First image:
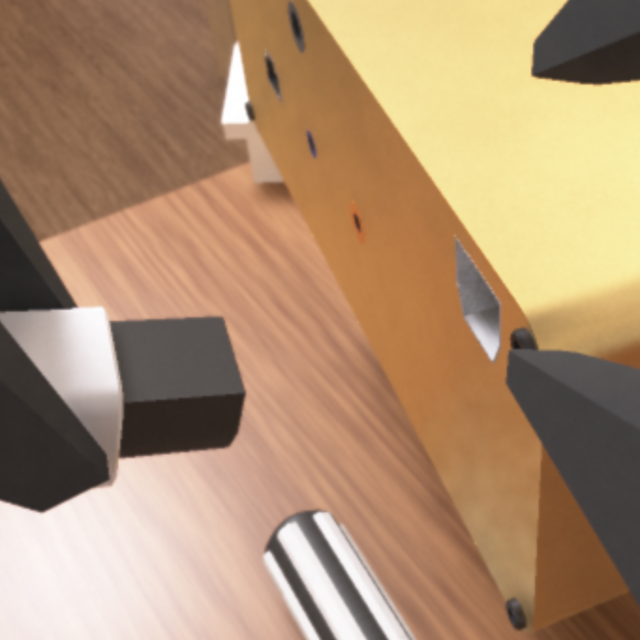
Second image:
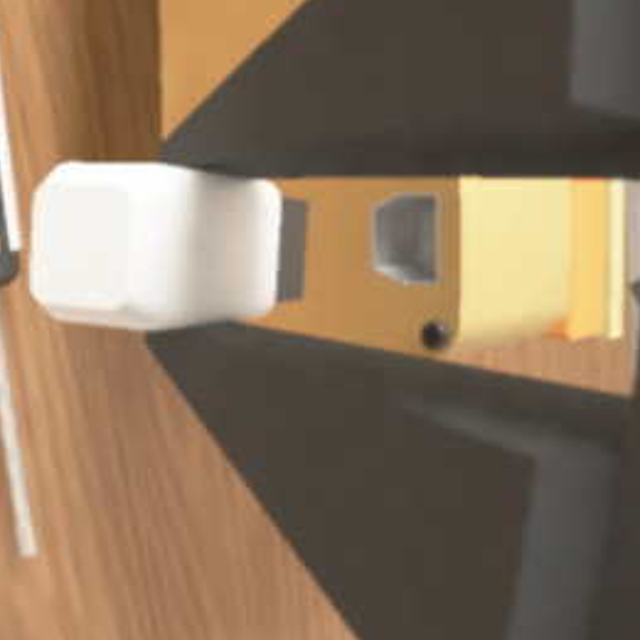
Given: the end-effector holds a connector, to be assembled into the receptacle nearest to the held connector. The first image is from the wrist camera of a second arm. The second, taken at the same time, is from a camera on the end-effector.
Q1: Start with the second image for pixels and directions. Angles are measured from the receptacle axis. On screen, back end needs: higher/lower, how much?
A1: Lower, 2°
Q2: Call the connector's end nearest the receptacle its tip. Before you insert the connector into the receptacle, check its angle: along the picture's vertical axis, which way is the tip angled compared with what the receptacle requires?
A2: Down
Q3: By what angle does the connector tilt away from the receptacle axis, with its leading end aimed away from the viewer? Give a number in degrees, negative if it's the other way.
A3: 16
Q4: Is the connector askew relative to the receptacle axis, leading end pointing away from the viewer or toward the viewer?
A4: away
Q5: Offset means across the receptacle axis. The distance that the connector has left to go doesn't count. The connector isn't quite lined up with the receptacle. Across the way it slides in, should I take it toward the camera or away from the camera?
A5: toward
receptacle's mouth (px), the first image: (477, 305)
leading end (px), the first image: (228, 387)
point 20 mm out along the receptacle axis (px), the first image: (362, 340)
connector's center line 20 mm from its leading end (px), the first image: (89, 398)
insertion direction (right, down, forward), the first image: [0.90, -0.28, 0.32]
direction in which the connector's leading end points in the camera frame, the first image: [0.88, -0.04, 0.46]
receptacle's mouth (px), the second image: (405, 238)
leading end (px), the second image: (267, 247)
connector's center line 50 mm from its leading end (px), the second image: (97, 244)
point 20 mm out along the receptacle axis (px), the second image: (346, 241)
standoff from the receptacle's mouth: 42 mm
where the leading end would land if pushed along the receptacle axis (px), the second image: (402, 241)
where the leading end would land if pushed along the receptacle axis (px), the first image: (479, 310)
